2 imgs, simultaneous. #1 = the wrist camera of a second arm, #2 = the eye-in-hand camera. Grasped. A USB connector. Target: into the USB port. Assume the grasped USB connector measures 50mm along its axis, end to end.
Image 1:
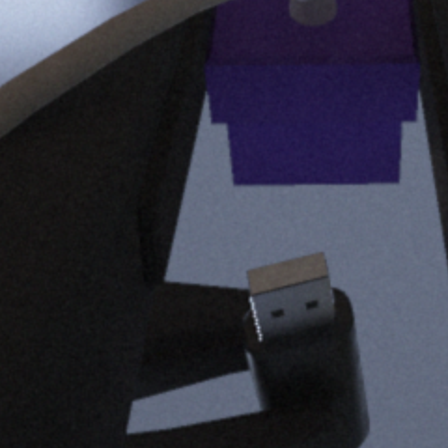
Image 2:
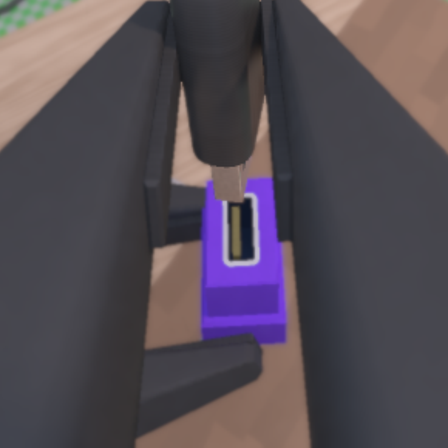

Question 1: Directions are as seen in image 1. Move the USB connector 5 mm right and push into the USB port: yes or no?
No. Swing the USB connector's rear end 5 degrees left and 3 degrees to the far side, pivoting on its tip. Turn it 11 degrees counterclockwise, as seen from its rear end. Then make that move, and push it straight in.
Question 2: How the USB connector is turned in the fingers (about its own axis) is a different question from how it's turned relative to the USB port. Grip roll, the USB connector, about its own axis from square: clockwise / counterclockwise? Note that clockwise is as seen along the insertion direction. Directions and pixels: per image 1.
clockwise
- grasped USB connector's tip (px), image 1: (287, 272)
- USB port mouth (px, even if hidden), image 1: (317, 143)
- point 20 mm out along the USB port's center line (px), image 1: (319, 235)
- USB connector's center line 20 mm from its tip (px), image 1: (303, 349)
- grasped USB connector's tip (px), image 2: (235, 169)
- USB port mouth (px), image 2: (240, 228)
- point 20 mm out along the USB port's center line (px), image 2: (238, 170)
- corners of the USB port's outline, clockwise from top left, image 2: (227, 198), (252, 196), (255, 260), (227, 261)
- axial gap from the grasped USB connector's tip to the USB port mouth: 29 mm
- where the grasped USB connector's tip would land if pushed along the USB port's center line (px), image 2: (239, 254)
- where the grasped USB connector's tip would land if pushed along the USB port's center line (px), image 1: (279, 145)
